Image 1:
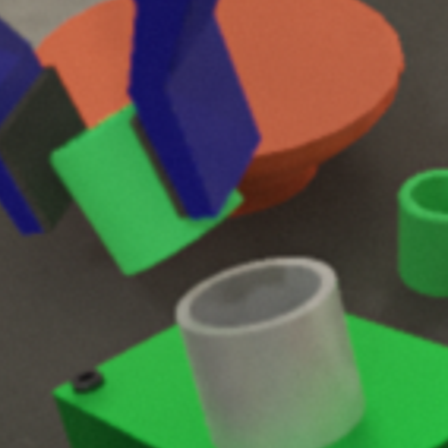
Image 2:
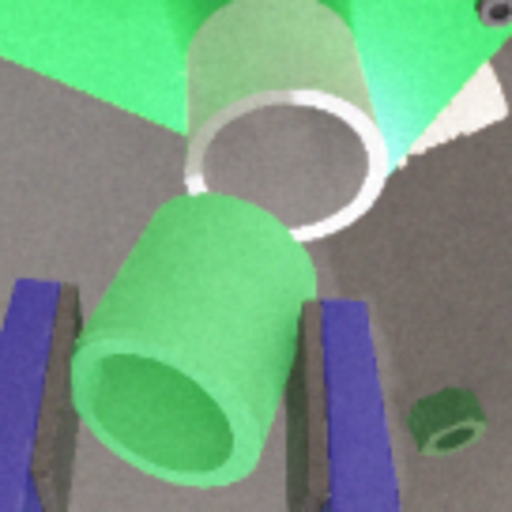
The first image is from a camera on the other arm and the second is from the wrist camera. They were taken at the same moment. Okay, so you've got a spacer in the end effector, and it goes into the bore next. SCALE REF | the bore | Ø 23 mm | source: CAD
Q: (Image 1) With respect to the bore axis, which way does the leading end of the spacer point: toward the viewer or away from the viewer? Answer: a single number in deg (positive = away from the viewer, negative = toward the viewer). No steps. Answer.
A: -13
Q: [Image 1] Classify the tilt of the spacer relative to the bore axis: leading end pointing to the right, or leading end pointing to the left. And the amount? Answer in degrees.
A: right, 18°
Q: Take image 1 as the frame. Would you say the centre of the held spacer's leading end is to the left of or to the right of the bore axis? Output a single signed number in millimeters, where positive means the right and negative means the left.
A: -9.0
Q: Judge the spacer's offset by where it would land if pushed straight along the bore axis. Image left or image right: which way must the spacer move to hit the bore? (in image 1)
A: Image right
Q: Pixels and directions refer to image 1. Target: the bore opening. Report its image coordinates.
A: [255, 295]
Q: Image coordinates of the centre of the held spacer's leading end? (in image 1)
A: [183, 236]
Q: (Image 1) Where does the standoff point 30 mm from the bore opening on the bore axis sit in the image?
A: [211, 128]
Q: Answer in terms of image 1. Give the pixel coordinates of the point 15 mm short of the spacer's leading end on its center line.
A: [133, 159]
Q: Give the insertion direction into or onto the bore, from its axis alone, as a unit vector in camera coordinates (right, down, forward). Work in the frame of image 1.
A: [0.24, 0.89, 0.39]
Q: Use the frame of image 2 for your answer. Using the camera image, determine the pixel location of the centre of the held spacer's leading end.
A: [229, 265]
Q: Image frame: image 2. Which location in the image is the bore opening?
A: [285, 169]
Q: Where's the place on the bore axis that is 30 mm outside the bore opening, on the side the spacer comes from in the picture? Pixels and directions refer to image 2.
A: [310, 360]
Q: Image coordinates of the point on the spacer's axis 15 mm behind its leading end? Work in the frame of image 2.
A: [184, 358]
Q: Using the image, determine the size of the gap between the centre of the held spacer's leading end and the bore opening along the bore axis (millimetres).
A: 13.3 mm
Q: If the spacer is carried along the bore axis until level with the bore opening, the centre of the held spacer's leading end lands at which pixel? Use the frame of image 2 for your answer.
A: [225, 191]
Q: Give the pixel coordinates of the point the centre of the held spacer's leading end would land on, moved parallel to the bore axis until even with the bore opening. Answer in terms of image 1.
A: [202, 307]
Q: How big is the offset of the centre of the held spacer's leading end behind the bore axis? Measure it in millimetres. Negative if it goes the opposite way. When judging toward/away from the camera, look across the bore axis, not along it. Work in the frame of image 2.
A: +3.1
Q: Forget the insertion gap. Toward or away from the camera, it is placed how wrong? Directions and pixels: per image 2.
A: Too far away from the camera
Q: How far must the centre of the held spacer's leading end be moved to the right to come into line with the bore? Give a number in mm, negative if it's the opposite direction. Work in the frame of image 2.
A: +8.4
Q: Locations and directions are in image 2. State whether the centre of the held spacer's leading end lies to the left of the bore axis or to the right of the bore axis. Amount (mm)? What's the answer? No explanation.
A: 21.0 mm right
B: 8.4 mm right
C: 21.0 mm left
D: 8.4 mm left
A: D
